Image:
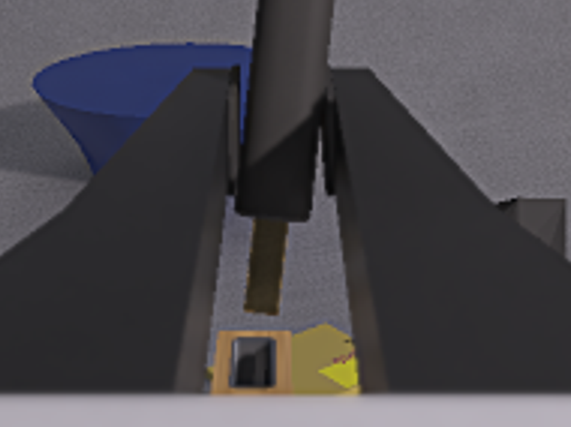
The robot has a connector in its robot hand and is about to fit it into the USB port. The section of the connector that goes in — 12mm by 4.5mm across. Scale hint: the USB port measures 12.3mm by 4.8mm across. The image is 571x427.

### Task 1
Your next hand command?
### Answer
Tilt the connector's back end 7° left and 15° to the near side, pivoting on its lower end. Shift the connector 0.0010 m left. Then slide it straight in.
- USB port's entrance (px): (253, 362)
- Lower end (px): (261, 305)
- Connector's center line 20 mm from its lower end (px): (278, 151)
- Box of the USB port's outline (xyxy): [232, 339, 271, 386]
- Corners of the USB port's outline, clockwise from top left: (236, 339), (271, 339), (271, 386), (232, 386)
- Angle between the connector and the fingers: 105°
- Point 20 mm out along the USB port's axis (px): (252, 217)
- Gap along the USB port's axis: 0.0077 m
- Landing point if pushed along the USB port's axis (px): (261, 360)
